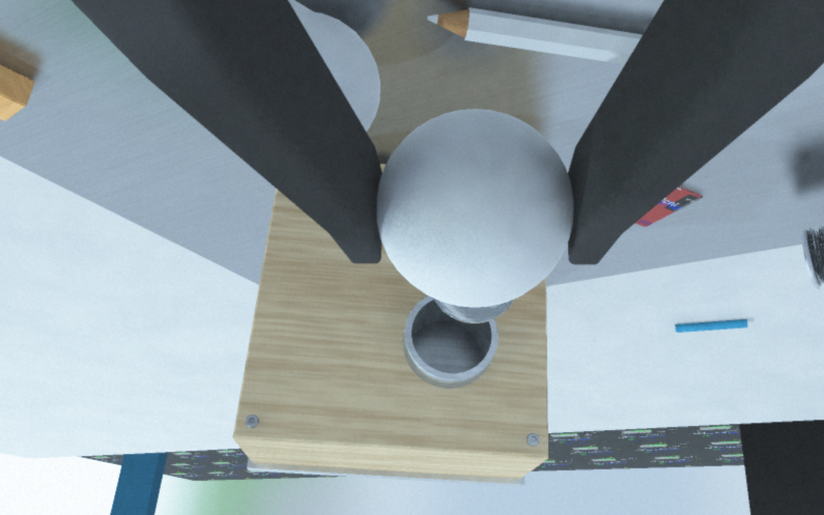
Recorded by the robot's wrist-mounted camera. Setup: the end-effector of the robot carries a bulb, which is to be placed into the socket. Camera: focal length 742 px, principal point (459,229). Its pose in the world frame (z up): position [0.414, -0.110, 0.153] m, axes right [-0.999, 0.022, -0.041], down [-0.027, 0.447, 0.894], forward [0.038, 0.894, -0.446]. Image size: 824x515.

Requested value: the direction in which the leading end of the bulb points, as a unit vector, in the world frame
[0.01, 1.00, -0.09]

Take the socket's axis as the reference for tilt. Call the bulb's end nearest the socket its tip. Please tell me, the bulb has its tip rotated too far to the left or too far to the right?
Too far to the right.

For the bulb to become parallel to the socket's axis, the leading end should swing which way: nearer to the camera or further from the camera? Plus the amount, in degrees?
nearer, 7°

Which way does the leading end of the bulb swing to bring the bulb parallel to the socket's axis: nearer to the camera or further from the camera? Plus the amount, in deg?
nearer, 7°

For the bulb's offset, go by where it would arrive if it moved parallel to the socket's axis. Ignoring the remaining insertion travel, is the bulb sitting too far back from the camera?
Yes.

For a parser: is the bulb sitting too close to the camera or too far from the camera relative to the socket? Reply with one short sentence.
It is too far from the camera.

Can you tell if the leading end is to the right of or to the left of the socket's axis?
right

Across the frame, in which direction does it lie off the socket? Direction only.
right
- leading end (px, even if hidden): (474,281)
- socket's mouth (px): (451,333)
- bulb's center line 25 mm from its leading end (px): (474,252)
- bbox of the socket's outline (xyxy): [411, 295, 491, 373]
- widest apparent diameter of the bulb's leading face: 82 px
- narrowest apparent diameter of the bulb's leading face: 79 px
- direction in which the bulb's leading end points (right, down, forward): [0.02, 0.36, 0.93]
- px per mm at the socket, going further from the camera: 2.8
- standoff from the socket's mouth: 44.5 mm
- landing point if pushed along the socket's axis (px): (456,330)
